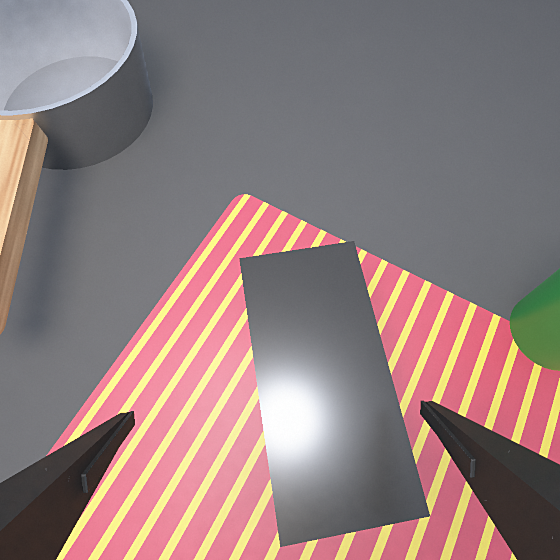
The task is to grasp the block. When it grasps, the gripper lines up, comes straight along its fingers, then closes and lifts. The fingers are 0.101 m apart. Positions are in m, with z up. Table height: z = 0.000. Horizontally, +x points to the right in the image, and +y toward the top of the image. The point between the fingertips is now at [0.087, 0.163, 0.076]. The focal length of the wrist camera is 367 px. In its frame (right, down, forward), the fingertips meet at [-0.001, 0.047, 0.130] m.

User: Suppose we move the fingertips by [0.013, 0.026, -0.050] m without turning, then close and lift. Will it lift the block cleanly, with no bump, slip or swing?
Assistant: Yes.
